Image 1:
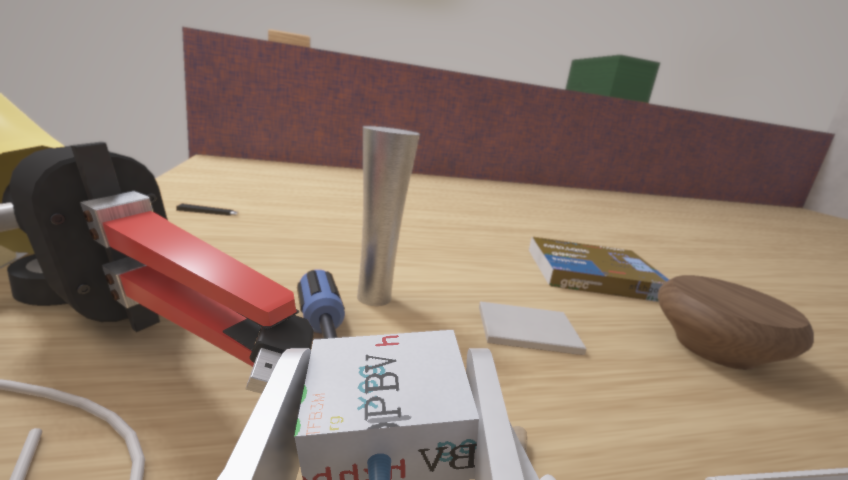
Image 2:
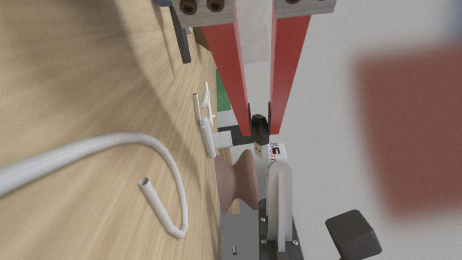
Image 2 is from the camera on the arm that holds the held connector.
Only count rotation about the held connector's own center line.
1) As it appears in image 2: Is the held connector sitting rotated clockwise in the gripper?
No
